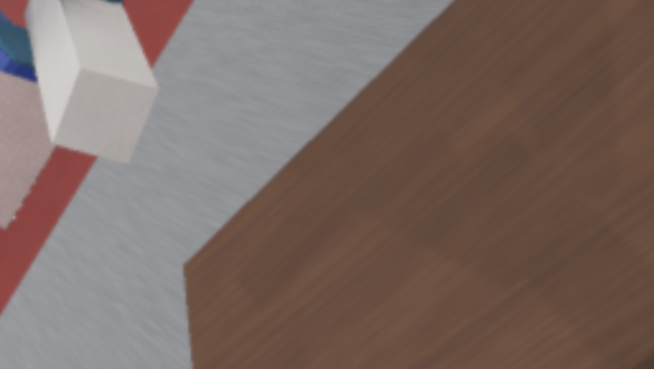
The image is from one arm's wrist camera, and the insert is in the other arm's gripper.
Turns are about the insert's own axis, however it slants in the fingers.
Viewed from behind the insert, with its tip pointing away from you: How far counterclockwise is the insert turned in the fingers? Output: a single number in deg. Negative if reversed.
-16

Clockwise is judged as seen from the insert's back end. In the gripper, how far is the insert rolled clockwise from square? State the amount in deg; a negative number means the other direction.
+16

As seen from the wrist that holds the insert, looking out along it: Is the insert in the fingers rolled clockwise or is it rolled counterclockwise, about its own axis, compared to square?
Clockwise

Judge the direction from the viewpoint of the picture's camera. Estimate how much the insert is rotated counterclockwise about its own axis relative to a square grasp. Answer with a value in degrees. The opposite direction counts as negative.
+16
